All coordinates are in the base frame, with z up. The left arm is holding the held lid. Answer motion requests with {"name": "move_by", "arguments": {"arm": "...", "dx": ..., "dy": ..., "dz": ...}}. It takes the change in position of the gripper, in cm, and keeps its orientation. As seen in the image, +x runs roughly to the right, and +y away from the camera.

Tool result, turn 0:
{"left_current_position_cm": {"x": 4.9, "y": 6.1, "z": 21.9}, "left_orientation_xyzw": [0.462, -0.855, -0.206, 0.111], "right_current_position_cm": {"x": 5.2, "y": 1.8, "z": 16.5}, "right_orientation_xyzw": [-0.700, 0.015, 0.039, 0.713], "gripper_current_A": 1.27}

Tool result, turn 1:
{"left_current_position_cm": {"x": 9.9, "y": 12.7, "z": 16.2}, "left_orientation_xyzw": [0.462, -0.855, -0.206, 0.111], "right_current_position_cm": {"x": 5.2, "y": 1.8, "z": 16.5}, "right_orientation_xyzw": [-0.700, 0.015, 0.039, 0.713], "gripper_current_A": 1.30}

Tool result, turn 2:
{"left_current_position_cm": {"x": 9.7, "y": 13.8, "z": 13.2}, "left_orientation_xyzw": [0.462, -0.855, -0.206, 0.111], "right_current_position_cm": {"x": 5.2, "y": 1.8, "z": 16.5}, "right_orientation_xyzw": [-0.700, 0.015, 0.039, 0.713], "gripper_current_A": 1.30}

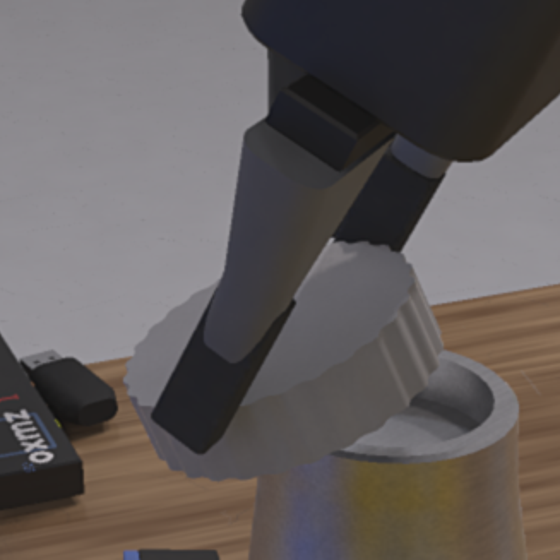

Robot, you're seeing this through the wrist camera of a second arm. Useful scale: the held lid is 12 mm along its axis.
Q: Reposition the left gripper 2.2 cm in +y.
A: {"name": "move_by", "arguments": {"arm": "left", "dx": 0.0, "dy": 2.2, "dz": 0.0}}
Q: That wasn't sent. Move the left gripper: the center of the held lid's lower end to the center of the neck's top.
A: {"name": "move_by", "arguments": {"arm": "left", "dx": 1.9, "dy": 2.6, "dz": -1.6}}
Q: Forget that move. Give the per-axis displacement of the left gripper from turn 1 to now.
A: {"x": -0.2, "y": 1.1, "z": -3.0}
